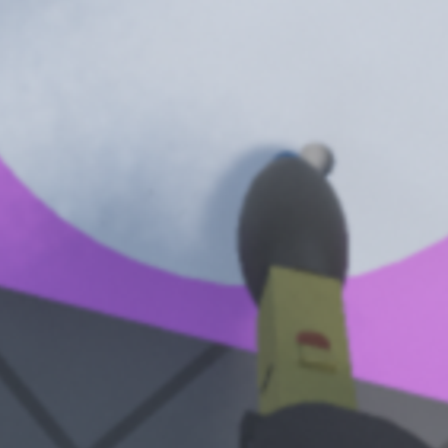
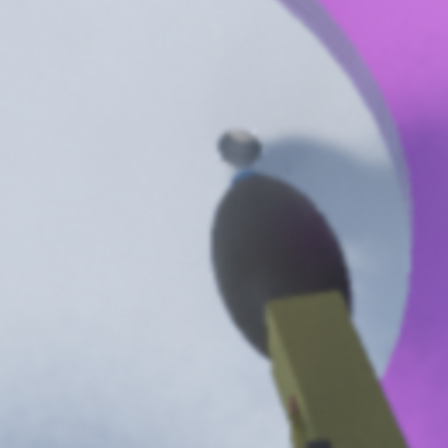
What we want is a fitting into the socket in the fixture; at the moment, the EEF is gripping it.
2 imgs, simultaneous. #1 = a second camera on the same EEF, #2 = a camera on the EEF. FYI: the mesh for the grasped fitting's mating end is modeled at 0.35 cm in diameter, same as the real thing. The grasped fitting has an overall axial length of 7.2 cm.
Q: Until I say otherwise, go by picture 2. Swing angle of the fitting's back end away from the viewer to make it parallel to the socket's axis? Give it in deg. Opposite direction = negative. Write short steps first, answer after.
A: Leading end at (247, 187)
30 mm back along its center line: (317, 364)
If it were straight, that would be at (197, 410)
The difference has a component of 59.3 px toward the viewer
At about 10.59 px/mm, that's 59.3 / 10.59 = 5.6 mm
Its back end leans asin(5.6 / 30) = 11° that way, so its leading end points away from the viewer
=> 11
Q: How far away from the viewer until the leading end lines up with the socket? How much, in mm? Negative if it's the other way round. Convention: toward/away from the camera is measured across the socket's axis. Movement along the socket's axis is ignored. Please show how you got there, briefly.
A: Leading end at (247, 187), socket at (239, 149)
Gap along the axis ≈ 1.8 mm
Pushed straight in, it lands at (249, 176)
Its miss has a component of 24.4 px away from the viewer
Scale that way ≈ 9.35 px/mm
Offset = 24.4 / 9.35 = 2.6 mm
=> -2.6
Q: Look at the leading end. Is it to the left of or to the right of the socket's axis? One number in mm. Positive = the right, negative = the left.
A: 1.5
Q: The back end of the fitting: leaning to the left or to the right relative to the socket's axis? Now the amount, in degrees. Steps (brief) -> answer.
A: Leading end at (247, 187)
30 mm back along its center line: (317, 364)
If it were straight, that would be at (197, 410)
The difference has a component of 106.0 px to the right
At about 13.38 px/mm, that's 106.0 / 13.38 = 7.9 mm
Its back end leans asin(7.9 / 30) = 15° that way, so its leading end points to the left
=> right, 15 degrees
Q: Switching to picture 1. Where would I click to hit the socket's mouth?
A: (315, 162)
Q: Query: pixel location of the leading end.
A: (286, 165)
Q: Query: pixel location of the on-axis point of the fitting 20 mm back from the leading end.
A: (295, 268)
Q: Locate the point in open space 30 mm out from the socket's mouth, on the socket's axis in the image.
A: (323, 217)
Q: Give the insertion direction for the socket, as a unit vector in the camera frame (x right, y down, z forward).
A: [-0.03, 0.00, 1.00]
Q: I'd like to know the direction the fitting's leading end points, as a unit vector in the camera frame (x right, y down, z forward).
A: [-0.06, -0.32, 0.95]
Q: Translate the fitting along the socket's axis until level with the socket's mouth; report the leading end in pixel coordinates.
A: (286, 162)
